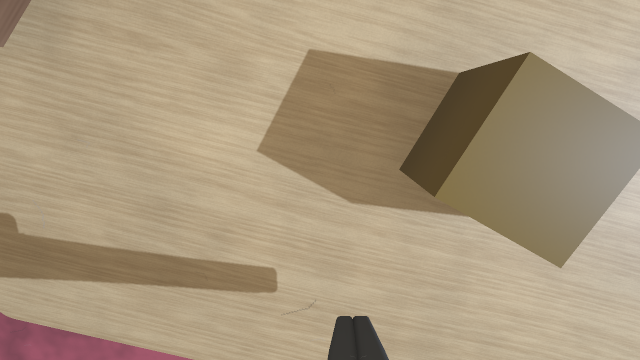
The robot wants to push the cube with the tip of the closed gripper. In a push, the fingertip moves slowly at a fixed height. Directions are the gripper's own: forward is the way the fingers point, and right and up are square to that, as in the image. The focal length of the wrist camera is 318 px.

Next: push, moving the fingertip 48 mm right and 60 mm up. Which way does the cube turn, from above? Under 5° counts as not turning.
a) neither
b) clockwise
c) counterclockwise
a

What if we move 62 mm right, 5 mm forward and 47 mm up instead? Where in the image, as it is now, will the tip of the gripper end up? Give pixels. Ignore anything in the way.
(507, 213)
